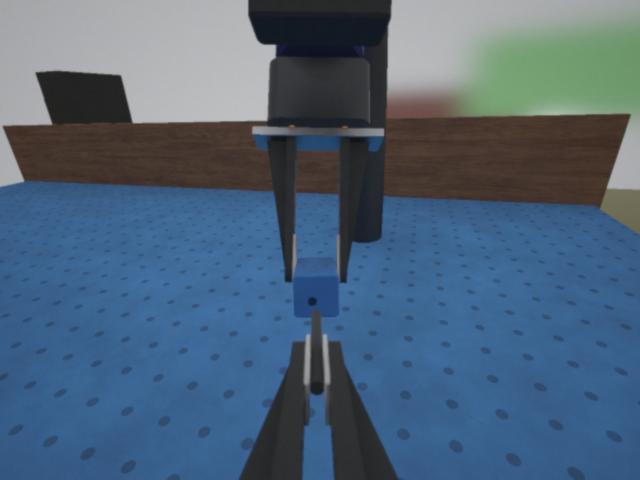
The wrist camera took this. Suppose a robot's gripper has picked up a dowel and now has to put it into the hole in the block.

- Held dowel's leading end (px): x=316, y=314
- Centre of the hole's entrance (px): x=312, y=302
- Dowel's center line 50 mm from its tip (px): x=316, y=371
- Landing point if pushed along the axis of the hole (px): x=316, y=298
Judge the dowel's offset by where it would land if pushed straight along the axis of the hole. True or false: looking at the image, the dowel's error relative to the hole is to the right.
True
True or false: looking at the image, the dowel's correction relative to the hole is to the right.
False
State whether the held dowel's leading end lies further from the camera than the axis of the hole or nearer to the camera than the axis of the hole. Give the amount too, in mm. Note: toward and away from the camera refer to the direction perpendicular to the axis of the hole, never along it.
Nearer, 2.1 mm
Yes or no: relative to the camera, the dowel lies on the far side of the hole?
No
